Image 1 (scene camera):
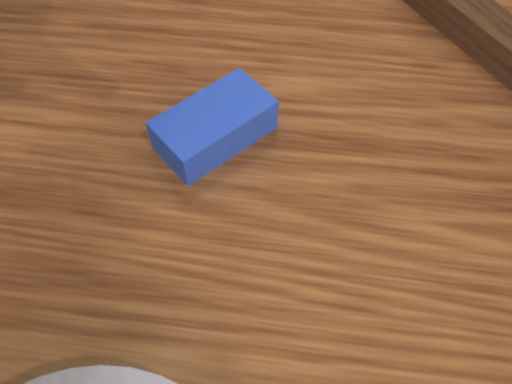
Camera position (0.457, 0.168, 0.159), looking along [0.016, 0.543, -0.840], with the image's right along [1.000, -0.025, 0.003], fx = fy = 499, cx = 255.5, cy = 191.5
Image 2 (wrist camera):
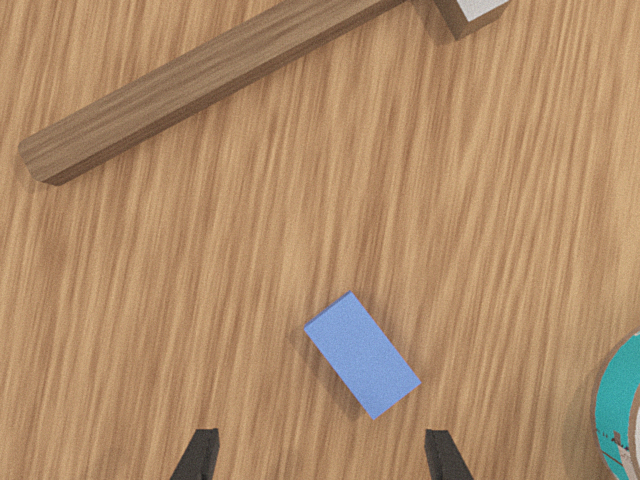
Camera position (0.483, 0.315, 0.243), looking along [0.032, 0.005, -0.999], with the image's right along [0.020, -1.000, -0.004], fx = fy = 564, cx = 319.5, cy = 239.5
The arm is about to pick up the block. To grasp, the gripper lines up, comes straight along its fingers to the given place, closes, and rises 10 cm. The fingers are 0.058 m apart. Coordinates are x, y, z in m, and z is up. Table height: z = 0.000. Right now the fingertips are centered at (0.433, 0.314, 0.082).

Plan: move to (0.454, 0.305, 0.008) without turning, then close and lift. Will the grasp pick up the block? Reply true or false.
true

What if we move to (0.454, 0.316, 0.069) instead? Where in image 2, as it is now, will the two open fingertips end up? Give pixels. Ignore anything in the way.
(223, 354) and (412, 354)
